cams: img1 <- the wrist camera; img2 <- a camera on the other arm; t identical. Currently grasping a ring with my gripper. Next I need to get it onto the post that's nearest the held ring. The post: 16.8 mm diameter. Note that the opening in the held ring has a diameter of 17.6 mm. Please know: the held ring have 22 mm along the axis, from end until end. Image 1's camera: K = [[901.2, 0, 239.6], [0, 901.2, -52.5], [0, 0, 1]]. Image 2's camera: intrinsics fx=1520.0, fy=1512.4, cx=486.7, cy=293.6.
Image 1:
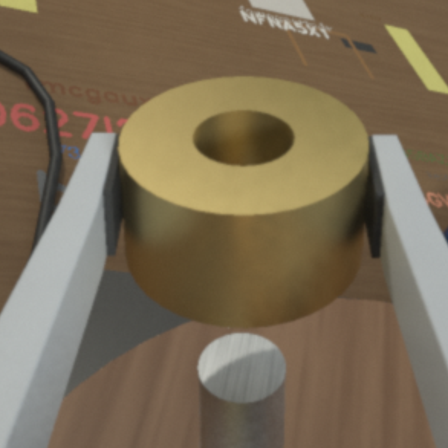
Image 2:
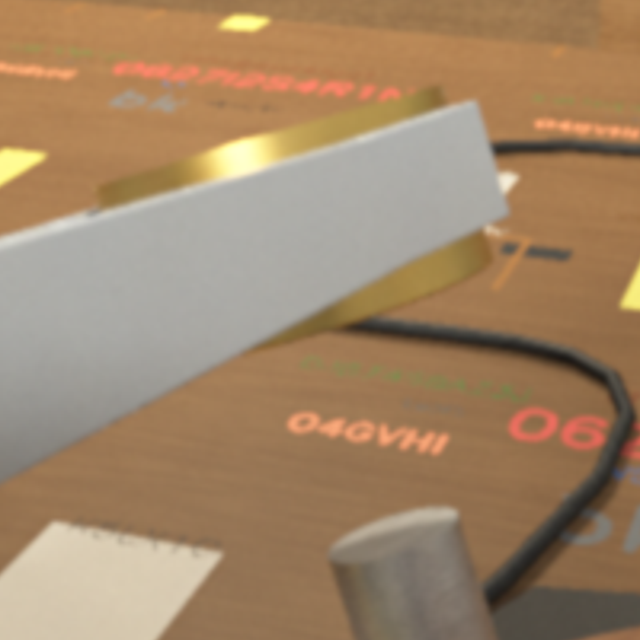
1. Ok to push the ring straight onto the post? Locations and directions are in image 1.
Yes. It's lined up and straight, so slide it straight on.
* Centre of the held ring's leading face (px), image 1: [243, 241]
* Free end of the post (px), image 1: [242, 366]
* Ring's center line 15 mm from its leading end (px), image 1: [243, 170]
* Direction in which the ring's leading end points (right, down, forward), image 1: [0.00, 0.94, 0.35]
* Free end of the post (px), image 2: [392, 534]
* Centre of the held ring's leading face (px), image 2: [324, 309]
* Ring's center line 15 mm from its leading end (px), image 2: [287, 190]
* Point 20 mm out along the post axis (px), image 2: [344, 382]
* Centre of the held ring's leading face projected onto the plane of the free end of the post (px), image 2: [395, 533]
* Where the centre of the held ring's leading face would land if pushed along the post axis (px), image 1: [243, 365]
